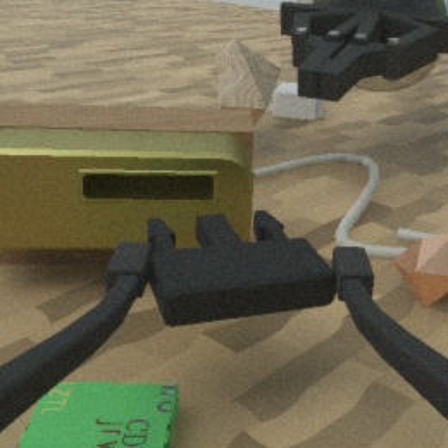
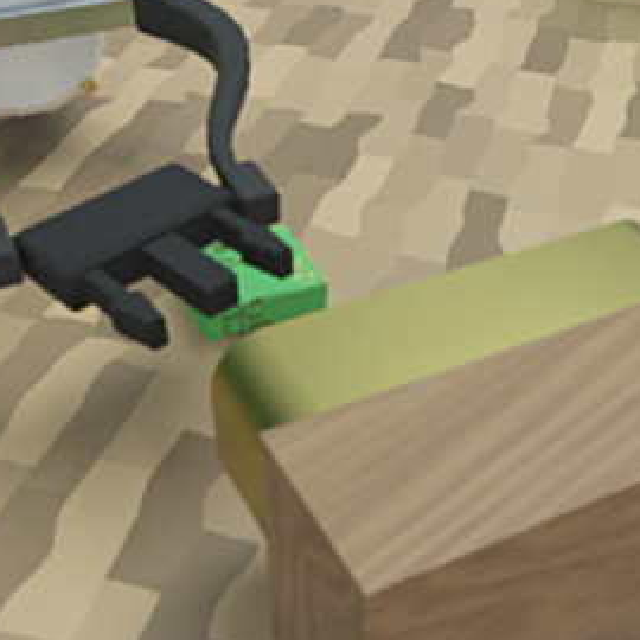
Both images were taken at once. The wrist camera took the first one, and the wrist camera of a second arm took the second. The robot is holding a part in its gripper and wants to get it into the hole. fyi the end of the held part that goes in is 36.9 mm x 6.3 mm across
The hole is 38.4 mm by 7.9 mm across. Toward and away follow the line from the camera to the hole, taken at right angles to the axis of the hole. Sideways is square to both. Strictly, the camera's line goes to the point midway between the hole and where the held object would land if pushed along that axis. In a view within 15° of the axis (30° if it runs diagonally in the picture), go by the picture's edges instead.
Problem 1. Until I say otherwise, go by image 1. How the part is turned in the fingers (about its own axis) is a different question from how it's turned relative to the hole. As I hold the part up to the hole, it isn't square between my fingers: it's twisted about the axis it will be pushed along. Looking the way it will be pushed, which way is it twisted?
Clockwise
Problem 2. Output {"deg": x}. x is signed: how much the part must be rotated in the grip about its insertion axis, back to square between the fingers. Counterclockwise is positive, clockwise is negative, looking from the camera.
{"deg": 2}
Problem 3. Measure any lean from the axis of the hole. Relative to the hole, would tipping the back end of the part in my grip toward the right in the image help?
No
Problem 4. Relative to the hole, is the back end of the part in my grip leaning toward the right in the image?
Yes
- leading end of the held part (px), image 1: (208, 224)
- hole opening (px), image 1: (148, 187)
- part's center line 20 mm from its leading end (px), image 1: (229, 258)
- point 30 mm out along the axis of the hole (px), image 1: (137, 228)
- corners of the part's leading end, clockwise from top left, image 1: (147, 218), (266, 209), (264, 230), (146, 240)
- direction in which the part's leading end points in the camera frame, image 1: [-0.39, -0.31, 0.86]
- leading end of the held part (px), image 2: (225, 297)
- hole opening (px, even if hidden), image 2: (376, 333)
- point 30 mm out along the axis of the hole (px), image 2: (299, 245)
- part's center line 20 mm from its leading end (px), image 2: (159, 254)
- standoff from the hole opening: 23.3 mm
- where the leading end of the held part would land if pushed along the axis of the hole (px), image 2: (279, 372)
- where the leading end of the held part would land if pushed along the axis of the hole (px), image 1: (209, 193)
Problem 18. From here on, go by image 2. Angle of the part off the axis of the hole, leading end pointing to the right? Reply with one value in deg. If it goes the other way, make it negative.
15
